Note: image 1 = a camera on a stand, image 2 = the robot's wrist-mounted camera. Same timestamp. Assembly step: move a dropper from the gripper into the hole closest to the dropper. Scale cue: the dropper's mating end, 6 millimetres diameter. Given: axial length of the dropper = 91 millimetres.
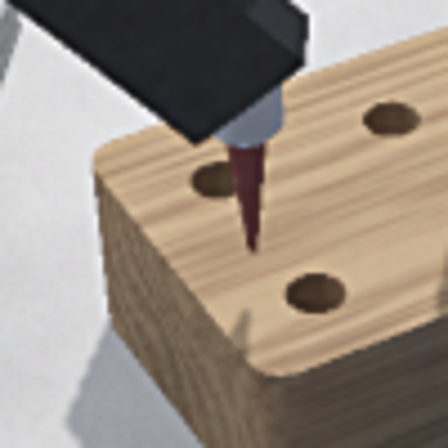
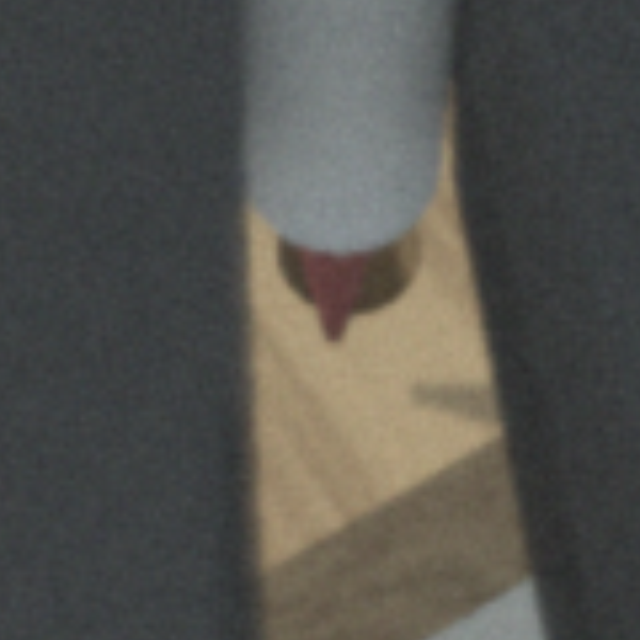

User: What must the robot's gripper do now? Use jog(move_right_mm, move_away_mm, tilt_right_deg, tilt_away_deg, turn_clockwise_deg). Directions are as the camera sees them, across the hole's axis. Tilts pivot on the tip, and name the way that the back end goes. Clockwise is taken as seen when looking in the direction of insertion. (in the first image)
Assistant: jog(8.1, -1.9, 0, 0, 0)
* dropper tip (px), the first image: [253, 250]
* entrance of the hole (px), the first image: [315, 293]
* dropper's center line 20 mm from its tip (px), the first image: [245, 136]
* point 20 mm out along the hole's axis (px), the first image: [310, 183]
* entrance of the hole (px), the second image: [349, 249]
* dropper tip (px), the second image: [333, 334]
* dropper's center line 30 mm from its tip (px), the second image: [342, 95]
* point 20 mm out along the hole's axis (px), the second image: [356, 97]
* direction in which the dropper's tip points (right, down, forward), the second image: [0.01, 0.44, 0.90]
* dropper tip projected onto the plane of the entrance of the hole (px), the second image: [331, 381]
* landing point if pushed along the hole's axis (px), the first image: [255, 287]
